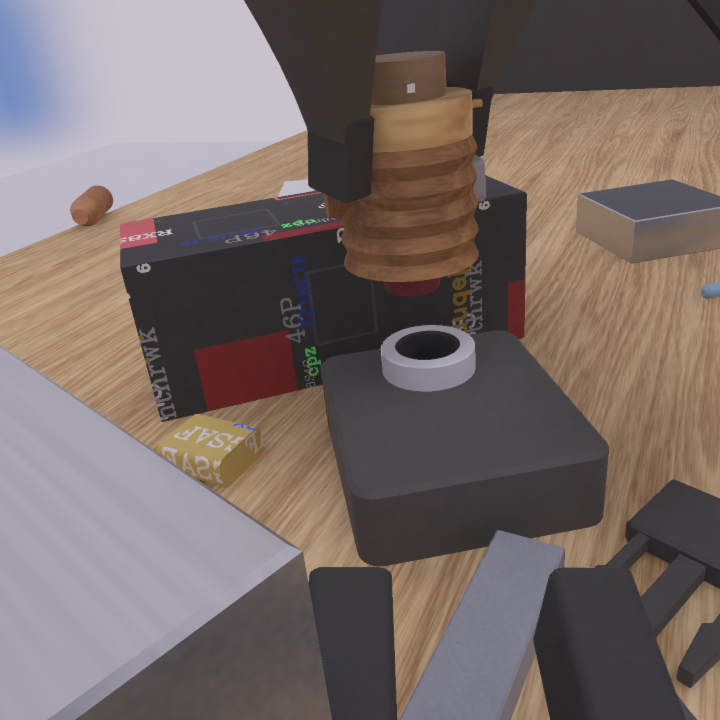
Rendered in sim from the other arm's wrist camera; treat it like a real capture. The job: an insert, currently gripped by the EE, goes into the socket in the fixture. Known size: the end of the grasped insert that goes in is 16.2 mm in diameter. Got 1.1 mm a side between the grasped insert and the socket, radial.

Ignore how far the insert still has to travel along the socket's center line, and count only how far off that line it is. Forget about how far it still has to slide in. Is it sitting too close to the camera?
Yes
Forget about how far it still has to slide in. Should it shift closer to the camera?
No
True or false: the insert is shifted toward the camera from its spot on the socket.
True
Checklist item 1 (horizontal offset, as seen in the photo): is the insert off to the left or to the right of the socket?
Left
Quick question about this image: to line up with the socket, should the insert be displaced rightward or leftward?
It should be displaced rightward.
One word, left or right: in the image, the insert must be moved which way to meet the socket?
right
